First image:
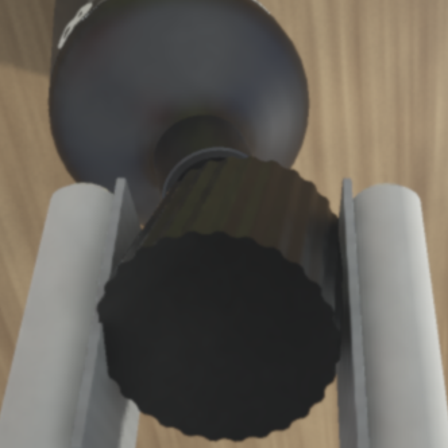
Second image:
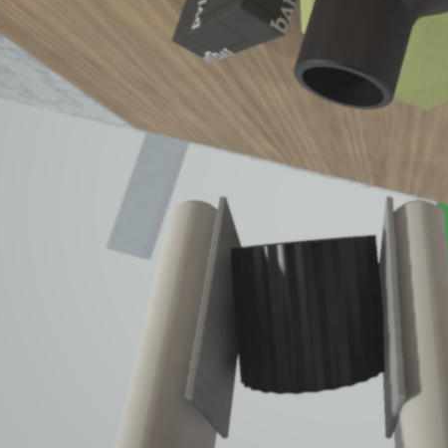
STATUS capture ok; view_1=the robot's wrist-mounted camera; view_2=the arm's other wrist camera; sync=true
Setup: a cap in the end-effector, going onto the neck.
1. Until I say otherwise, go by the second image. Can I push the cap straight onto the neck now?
Not yet. Swing the cap's rear end 20.9 degrees left and 5.5 degrees to the near side, pivoting on its leading end. Move the cap 1 mm left and 5 mm to the near side. Then push it straight on.
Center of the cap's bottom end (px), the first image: (247, 247)
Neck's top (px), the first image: (215, 196)
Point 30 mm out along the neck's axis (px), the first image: (279, 367)
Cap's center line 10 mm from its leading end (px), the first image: (229, 302)
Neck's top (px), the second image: (342, 87)
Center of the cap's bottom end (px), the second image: (303, 241)
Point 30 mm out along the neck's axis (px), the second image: (271, 335)
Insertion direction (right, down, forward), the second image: [0.26, -0.95, 0.16]
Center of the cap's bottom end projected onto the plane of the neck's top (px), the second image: (343, 102)
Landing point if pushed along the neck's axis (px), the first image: (212, 161)

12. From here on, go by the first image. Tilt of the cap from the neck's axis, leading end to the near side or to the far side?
Far side

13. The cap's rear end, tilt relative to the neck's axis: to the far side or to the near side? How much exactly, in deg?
Near side, 13.1 degrees
